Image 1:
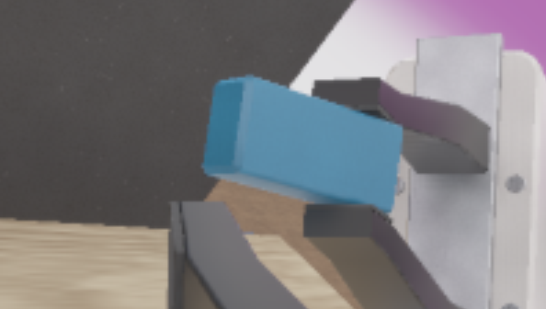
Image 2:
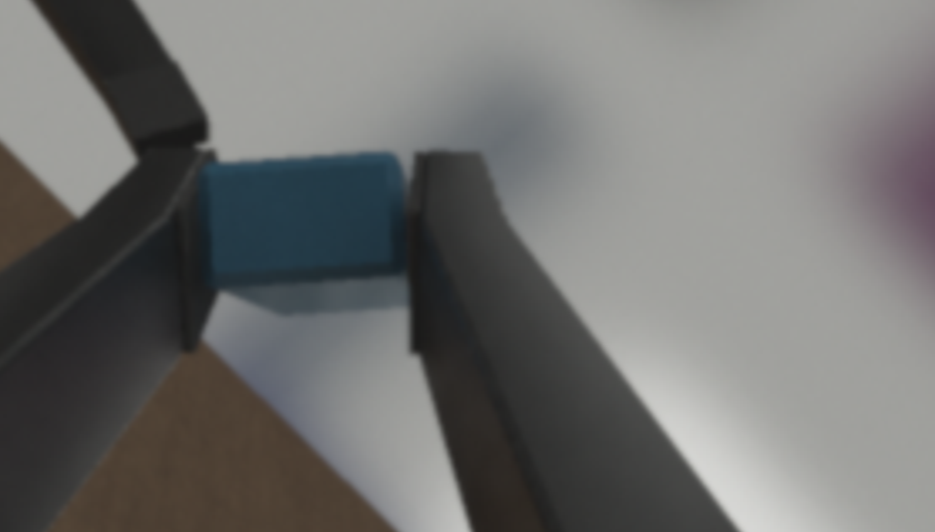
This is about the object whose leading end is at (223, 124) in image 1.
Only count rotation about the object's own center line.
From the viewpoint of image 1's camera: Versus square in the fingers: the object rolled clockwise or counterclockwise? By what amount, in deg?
Clockwise, 4.4 deg
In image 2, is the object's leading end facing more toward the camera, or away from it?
Away
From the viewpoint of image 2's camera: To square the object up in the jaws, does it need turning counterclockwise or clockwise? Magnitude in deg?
Clockwise, 4.4 deg
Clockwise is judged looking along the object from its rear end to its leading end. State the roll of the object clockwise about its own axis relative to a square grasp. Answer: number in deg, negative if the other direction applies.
-4.4
